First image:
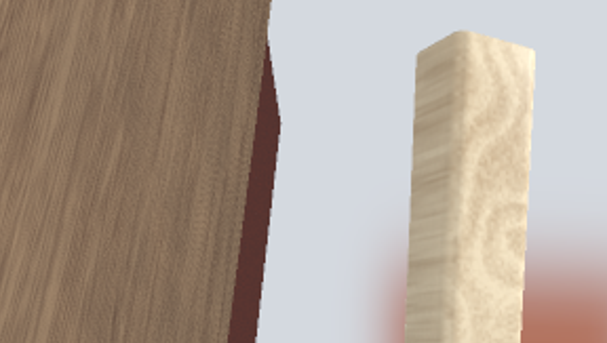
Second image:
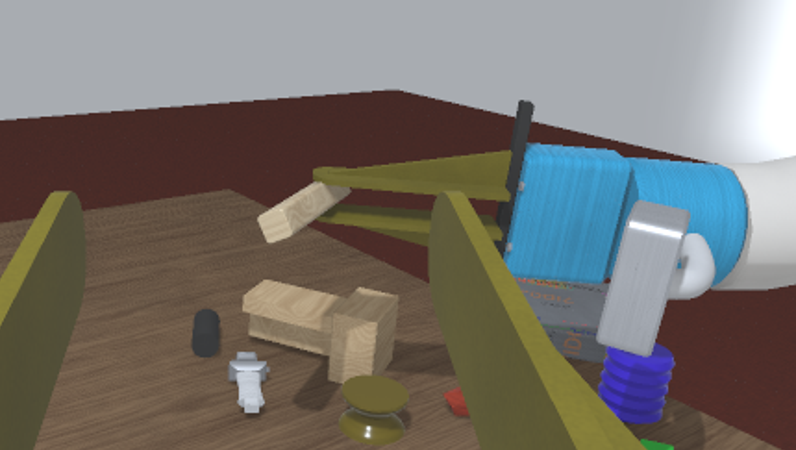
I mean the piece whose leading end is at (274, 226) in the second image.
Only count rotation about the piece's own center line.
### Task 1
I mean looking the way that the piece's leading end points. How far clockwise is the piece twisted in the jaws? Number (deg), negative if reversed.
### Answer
31.3
